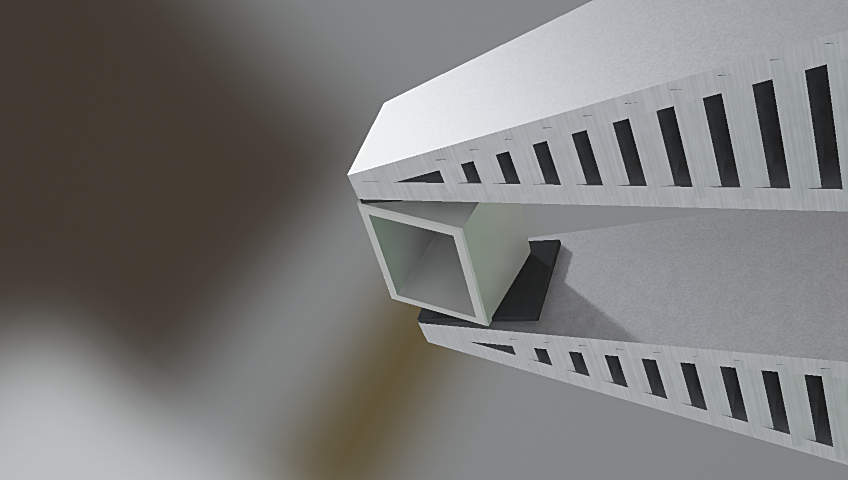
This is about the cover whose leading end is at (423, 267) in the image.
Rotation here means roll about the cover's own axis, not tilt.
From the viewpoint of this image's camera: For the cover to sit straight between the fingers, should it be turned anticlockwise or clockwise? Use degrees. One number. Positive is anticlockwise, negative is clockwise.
10

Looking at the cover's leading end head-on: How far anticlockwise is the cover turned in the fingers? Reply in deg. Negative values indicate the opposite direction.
-10

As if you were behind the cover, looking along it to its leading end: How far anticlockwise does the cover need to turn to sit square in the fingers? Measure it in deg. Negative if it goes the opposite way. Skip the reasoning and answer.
-10
